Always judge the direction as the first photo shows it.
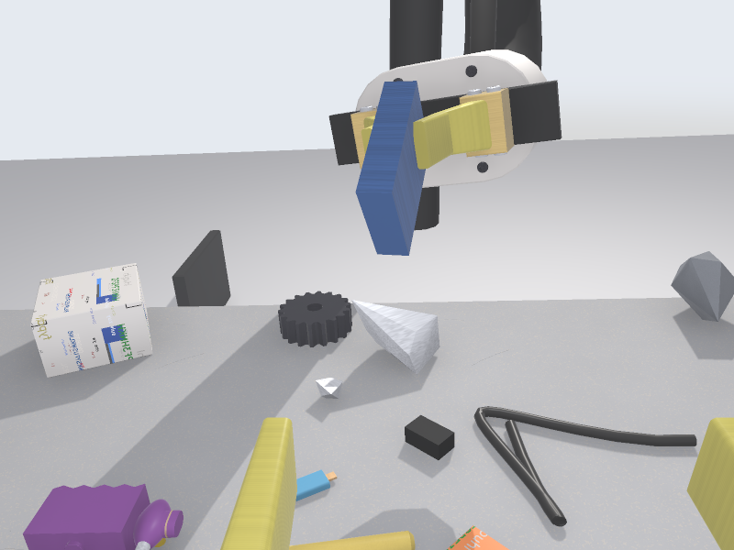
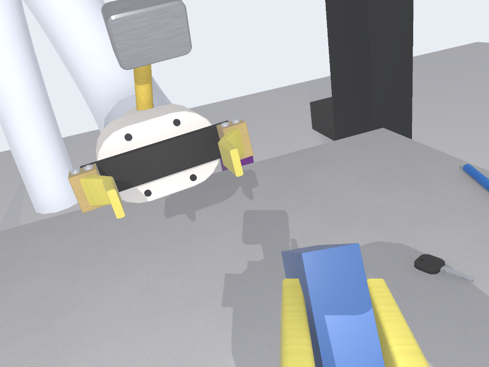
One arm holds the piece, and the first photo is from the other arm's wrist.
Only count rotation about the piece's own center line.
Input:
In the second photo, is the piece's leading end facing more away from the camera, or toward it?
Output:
Away

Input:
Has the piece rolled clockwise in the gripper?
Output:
Yes
